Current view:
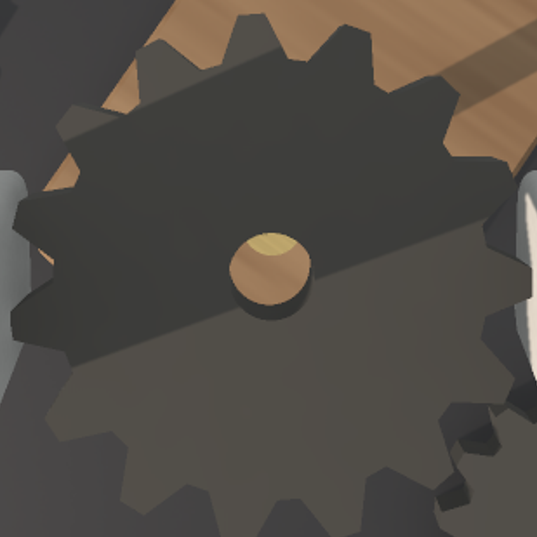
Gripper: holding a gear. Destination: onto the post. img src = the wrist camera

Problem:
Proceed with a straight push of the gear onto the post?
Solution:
Yes. It's lined up and straight, so slide it straight on.
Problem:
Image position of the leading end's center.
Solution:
(269, 263)
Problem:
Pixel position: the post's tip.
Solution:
(272, 224)
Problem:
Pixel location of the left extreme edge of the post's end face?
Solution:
(241, 224)
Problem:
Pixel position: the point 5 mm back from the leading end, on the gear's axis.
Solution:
(270, 270)
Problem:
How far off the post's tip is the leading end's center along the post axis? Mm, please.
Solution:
Unclear when looking along the axis: probably 28 to 47 mm. A look from the side would help.
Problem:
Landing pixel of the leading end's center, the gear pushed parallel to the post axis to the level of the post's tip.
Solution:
(270, 224)
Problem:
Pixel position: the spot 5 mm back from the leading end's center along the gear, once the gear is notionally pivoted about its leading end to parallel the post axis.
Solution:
(269, 270)
